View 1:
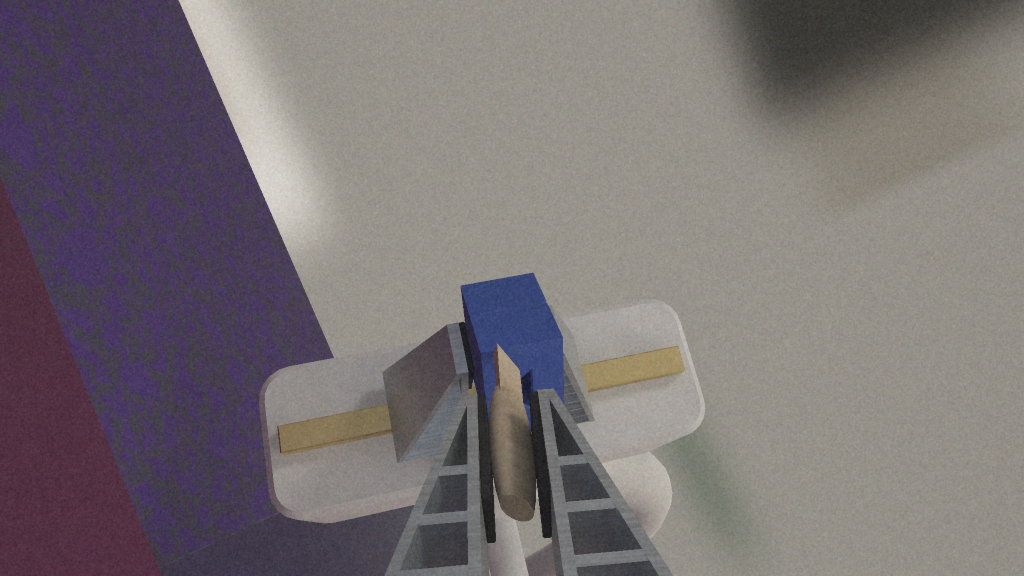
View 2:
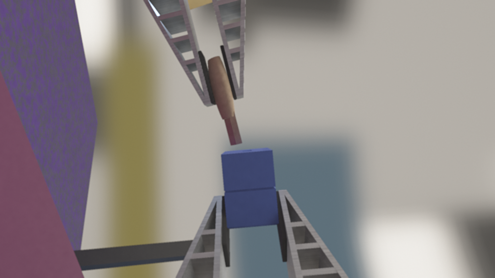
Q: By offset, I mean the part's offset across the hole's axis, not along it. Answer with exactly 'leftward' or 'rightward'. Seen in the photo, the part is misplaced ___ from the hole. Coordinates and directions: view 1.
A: leftward

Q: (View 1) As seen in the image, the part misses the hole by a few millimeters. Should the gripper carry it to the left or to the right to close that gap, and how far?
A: To the right, 2 mm

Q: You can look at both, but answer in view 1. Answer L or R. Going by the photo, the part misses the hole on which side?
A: L

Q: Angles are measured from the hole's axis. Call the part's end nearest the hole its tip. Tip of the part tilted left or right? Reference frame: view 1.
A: Right

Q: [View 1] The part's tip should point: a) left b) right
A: a

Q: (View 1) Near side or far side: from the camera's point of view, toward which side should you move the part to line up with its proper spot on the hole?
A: Far side

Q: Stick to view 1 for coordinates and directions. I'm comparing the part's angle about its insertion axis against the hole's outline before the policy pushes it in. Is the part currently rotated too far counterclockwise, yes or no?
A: Yes.

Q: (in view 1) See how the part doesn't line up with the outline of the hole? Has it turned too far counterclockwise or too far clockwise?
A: counterclockwise

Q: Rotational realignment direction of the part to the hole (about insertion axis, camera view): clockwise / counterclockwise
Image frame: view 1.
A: clockwise
